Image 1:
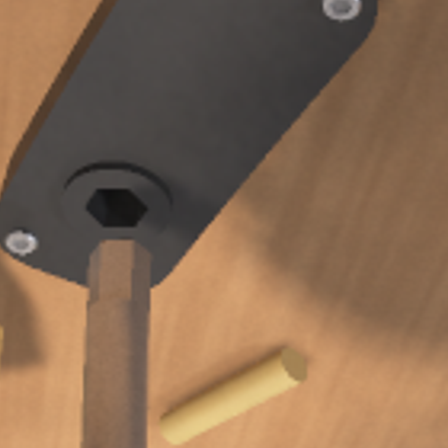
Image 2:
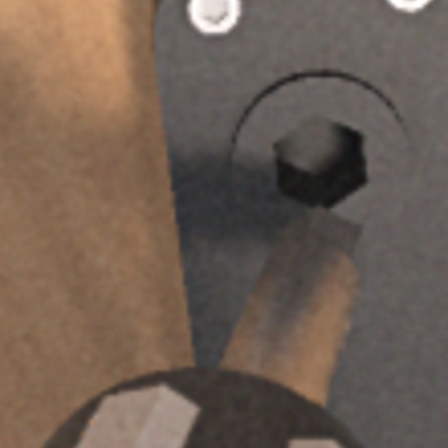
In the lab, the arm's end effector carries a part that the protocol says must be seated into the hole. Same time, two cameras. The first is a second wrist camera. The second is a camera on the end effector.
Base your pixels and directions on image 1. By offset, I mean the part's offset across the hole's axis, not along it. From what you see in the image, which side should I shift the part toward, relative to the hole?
The left
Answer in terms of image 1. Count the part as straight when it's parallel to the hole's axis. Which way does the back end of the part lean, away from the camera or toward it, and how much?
Away from the camera, 7 degrees.
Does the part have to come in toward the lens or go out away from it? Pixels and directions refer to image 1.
out
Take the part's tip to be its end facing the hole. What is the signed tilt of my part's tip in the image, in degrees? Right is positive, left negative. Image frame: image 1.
-8°
